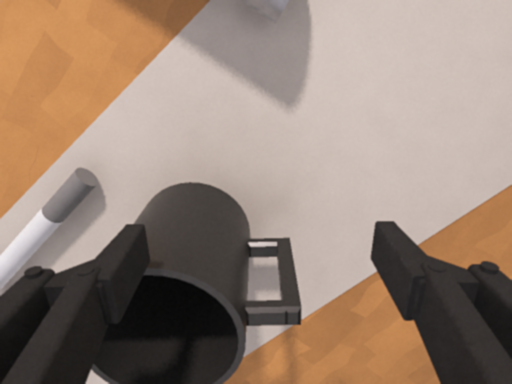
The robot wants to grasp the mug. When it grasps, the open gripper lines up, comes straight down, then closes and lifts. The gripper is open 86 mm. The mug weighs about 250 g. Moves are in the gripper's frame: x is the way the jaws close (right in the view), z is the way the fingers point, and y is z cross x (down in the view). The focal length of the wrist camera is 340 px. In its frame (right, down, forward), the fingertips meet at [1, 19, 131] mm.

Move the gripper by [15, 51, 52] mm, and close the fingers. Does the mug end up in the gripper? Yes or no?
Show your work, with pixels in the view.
Open fingertips: [211, 271] and [359, 270]
Their height above the table: 56 mm
Way in: clear.
The fingers overlap it by 45 mm from their tips.
Width at the pads: 32 mm
Once gripped, the pads press on it head-on.
Weight: about 250 g
Center of mass: [193, 267], 43 mm horizontally from the middle of where it's gripped
The pads can hold that.
Answer: Yes
